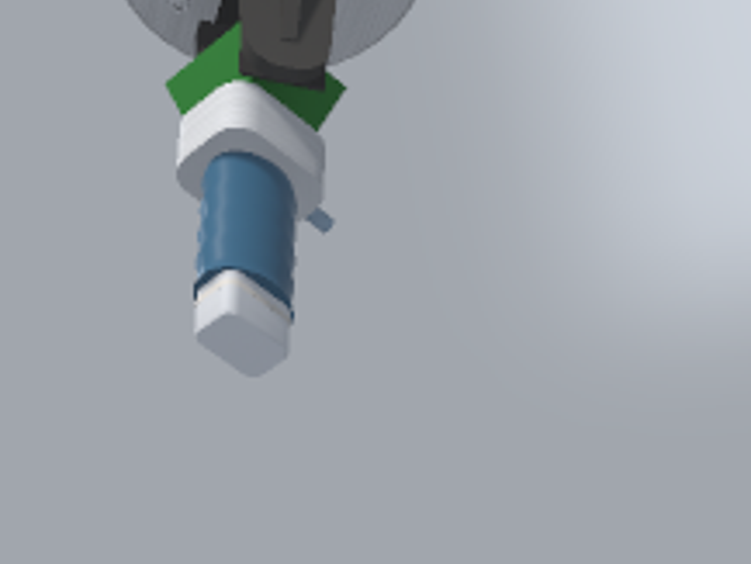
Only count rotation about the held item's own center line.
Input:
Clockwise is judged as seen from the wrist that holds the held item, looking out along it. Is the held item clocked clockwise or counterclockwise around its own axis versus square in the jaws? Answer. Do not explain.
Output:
Counterclockwise
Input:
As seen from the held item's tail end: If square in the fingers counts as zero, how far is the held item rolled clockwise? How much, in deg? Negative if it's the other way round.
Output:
-30
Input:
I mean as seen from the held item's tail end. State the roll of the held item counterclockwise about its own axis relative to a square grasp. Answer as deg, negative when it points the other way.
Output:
30
